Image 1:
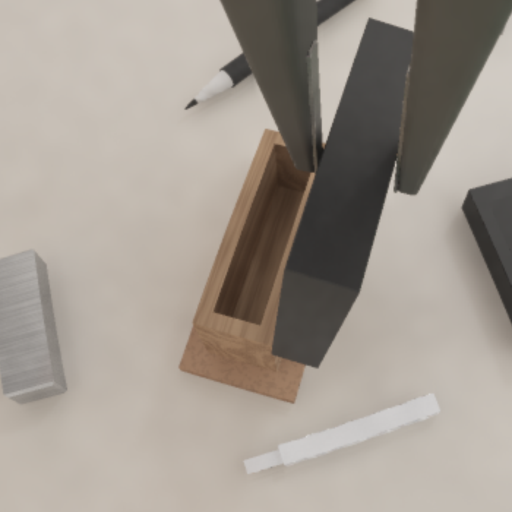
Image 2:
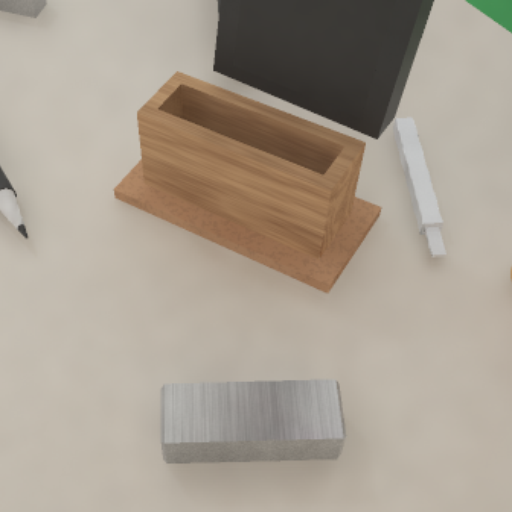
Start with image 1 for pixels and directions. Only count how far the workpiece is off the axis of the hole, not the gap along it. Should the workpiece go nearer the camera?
No
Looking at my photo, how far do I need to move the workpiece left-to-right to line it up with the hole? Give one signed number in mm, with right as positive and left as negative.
-16 mm
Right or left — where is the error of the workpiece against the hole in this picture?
Right
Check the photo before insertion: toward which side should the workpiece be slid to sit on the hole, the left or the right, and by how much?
The left, 16 mm
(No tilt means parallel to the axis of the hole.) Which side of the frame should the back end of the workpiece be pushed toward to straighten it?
Left
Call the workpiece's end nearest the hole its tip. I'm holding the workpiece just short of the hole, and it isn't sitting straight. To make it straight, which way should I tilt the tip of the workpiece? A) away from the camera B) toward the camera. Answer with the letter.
B
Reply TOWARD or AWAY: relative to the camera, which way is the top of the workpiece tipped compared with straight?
TOWARD
